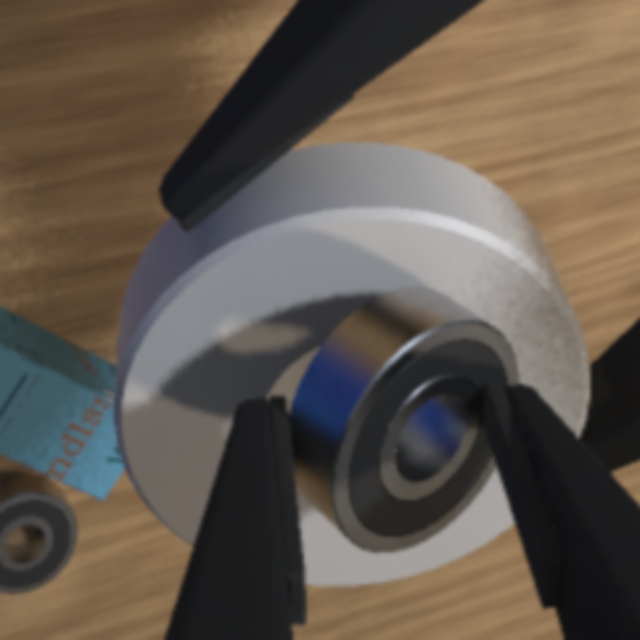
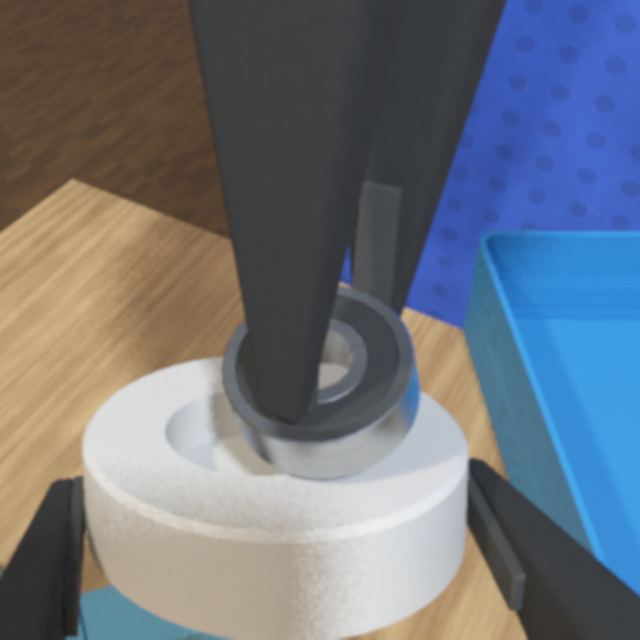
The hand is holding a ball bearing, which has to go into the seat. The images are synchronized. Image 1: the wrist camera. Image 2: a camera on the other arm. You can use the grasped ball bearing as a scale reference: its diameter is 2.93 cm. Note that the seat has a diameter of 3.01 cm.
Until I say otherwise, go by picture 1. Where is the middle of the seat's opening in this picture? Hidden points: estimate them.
(373, 424)
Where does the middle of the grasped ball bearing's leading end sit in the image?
(382, 398)
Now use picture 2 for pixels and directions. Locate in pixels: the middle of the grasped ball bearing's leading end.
(324, 392)
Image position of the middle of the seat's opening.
(255, 428)
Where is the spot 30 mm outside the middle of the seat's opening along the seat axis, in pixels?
(253, 254)
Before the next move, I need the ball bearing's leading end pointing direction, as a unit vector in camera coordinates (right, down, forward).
[0.25, 0.75, 0.62]
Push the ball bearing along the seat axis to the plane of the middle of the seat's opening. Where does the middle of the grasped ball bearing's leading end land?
(324, 447)
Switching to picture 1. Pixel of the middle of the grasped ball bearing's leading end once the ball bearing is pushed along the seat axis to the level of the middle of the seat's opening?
(372, 348)
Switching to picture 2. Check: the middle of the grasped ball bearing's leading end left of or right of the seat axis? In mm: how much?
11.2 mm right
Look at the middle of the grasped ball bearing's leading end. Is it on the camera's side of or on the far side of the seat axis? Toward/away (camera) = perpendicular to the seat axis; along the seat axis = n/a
Camera's side
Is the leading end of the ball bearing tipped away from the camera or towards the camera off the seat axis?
Away
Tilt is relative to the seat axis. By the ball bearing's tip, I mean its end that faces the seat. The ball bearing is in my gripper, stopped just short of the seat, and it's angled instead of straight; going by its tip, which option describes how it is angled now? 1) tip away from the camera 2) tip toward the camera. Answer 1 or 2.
1
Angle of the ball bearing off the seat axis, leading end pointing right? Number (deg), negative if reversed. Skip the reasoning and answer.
10
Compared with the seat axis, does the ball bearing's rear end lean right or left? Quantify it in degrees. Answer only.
10 degrees left
